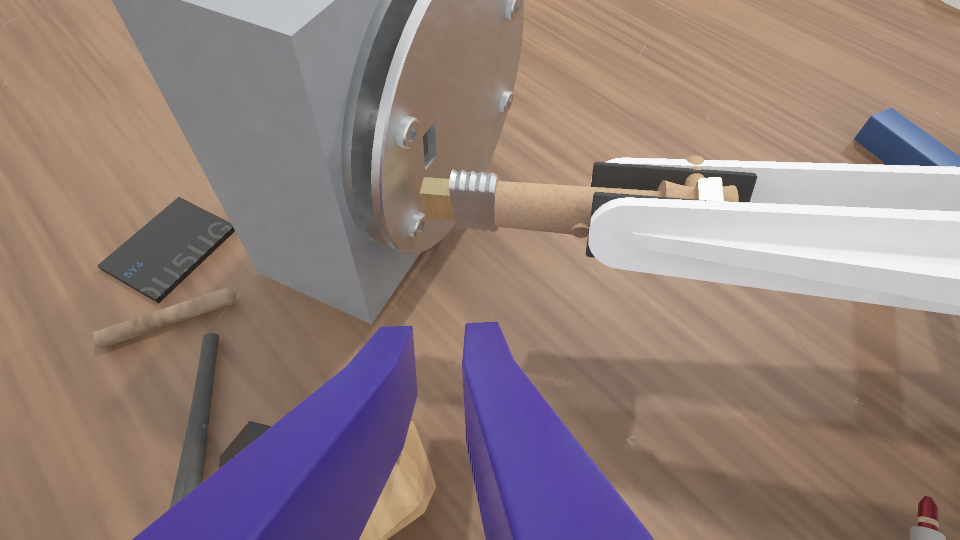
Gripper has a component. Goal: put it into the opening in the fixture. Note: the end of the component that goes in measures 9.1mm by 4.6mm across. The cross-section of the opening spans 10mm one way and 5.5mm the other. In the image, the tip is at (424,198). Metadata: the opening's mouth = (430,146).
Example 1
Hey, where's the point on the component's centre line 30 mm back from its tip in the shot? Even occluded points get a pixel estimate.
(558,209)

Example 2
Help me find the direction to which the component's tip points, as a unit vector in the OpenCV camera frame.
[-0.99, -0.10, 0.14]

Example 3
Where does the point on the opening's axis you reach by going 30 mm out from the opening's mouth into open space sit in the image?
(554,190)

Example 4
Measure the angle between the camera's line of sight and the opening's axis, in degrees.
67°

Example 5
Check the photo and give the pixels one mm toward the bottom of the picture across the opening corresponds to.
4.5

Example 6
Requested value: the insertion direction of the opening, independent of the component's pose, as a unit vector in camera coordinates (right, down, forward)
[-0.90, -0.37, 0.23]

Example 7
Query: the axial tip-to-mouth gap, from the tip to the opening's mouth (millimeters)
3 mm

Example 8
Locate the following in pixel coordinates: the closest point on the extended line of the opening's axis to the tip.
(443,151)

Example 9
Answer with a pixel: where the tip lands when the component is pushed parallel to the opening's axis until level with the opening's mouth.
(411,193)

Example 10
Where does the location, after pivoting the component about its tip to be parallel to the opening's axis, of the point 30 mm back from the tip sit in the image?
(548,245)

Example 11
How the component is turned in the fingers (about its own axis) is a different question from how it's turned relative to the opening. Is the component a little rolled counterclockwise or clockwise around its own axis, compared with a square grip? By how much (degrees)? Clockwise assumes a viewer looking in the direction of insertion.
counterclockwise, 26°

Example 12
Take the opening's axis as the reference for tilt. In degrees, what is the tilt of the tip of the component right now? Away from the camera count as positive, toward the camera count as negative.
-7°

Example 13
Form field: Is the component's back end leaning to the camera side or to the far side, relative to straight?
The back end leans 7° to the far side.

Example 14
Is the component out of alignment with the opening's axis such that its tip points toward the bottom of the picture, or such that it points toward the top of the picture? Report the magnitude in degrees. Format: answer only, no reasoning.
down, 15°

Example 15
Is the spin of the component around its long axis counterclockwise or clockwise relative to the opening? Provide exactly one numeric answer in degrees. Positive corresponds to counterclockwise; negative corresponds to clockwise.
+6

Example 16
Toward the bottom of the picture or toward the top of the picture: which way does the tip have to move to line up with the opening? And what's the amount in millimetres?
up, 11 mm

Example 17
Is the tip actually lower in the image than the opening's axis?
yes

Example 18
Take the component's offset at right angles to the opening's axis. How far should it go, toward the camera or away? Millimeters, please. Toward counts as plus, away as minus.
-1 mm
